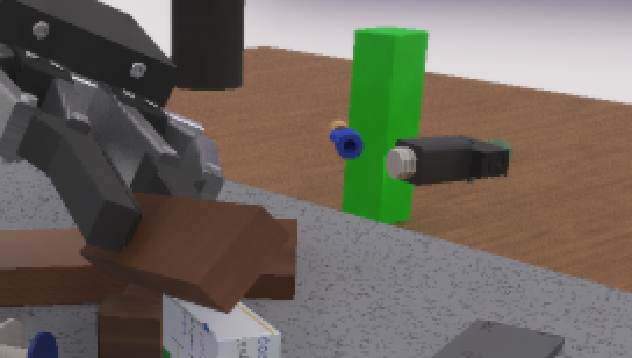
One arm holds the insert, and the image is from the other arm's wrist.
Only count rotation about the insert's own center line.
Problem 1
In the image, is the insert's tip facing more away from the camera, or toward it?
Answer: toward
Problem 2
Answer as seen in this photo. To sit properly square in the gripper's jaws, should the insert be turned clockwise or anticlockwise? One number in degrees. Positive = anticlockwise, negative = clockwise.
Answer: 23.7
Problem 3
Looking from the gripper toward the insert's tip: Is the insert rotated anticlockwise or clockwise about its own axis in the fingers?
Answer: anticlockwise
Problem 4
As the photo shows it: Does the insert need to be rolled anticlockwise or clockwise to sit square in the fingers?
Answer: anticlockwise
